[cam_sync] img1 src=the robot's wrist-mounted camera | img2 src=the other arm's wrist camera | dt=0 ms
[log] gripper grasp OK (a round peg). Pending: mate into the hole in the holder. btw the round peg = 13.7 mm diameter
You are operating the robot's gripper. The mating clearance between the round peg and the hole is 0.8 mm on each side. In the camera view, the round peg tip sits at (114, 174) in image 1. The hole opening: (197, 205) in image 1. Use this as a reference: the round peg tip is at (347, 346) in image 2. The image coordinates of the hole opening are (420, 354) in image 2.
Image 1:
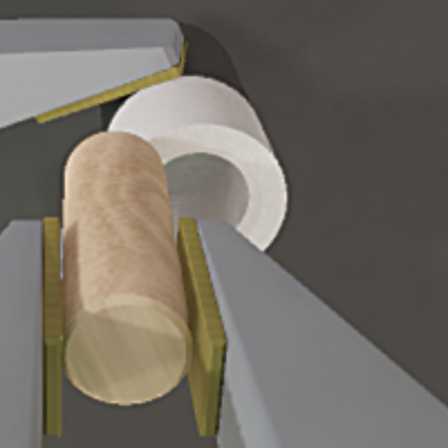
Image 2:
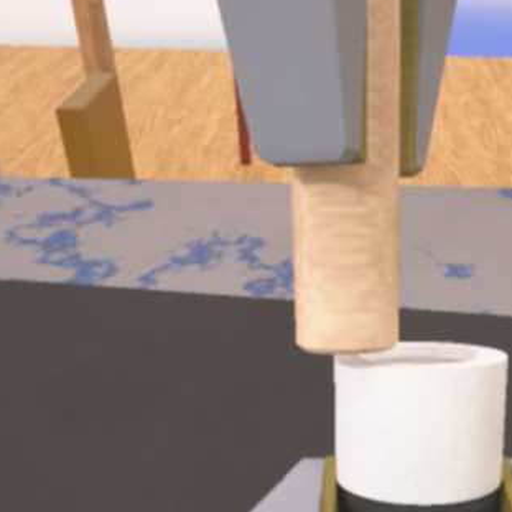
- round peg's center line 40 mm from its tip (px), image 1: (125, 343)
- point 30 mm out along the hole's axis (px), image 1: (228, 324)
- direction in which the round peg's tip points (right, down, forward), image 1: [0.05, -0.46, 0.88]
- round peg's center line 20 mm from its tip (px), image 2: (345, 190)
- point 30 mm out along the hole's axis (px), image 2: (424, 135)
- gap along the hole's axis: 2.3 mm
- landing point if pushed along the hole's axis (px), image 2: (347, 363)
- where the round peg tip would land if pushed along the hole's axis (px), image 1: (113, 166)
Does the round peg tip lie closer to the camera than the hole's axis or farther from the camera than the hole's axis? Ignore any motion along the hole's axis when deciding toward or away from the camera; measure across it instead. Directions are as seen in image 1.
closer
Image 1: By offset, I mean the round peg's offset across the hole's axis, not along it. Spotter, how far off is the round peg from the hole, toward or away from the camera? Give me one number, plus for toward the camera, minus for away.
+8.5 mm
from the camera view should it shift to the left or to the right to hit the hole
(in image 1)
to the right
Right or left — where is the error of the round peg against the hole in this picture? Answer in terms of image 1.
Left
